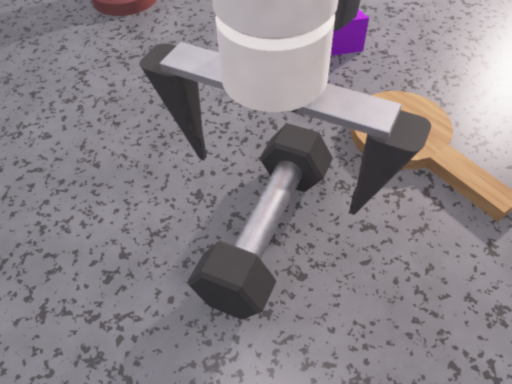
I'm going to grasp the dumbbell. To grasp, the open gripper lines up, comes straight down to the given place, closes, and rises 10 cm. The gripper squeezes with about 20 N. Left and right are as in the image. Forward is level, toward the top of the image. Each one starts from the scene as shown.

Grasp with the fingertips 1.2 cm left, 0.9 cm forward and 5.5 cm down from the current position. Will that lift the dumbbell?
No

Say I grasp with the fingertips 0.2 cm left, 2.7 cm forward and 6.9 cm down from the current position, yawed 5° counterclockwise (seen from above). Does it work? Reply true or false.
true

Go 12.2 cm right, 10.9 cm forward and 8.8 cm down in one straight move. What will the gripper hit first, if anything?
The dumbbell
